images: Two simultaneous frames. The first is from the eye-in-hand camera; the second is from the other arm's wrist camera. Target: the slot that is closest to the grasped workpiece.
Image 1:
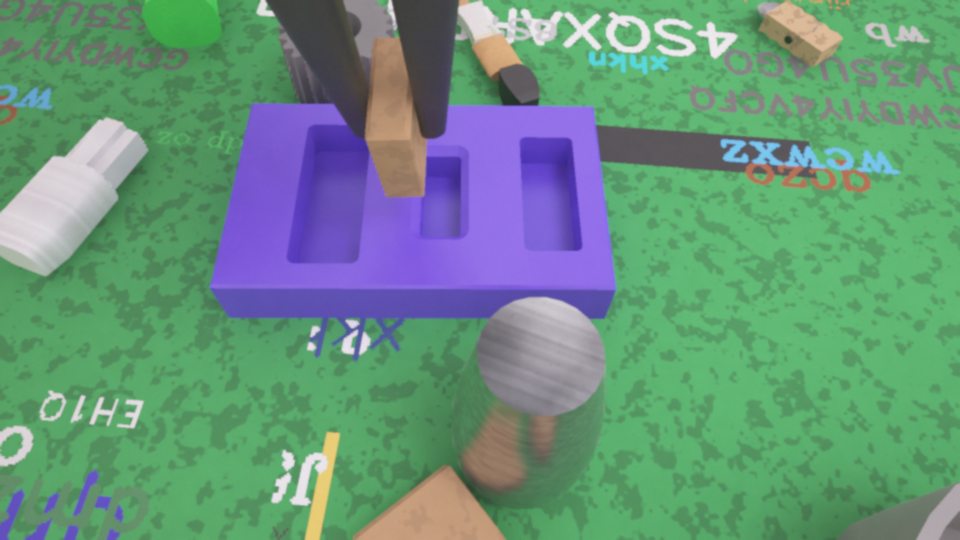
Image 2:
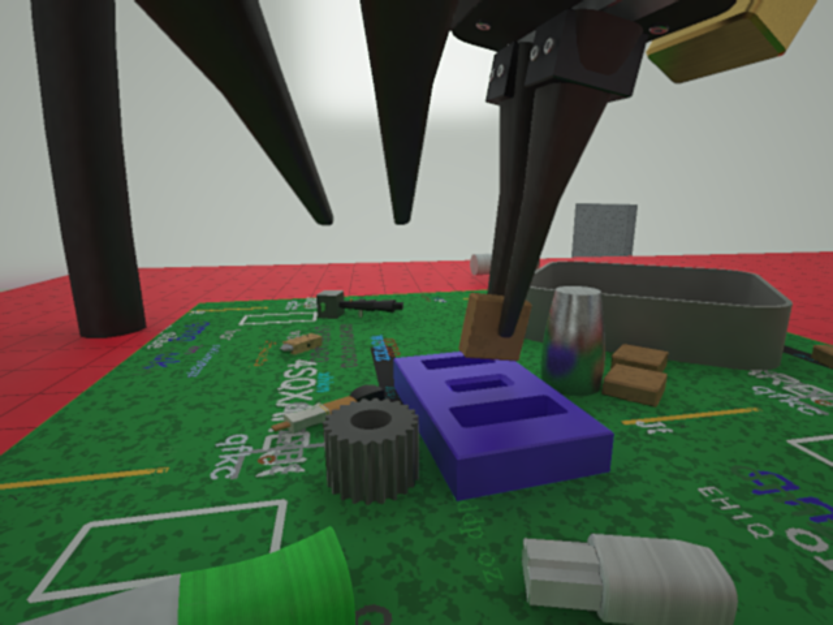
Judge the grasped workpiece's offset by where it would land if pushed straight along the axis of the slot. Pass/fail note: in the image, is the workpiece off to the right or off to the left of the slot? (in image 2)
Off to the right
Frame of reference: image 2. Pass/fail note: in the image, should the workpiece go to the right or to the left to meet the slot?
To the left
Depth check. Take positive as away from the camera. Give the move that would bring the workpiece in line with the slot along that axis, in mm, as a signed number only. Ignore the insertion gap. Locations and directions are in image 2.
+6
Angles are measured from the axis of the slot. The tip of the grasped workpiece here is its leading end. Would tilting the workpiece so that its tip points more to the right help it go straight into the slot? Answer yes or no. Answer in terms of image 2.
yes
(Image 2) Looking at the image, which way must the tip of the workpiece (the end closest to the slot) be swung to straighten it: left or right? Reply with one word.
right
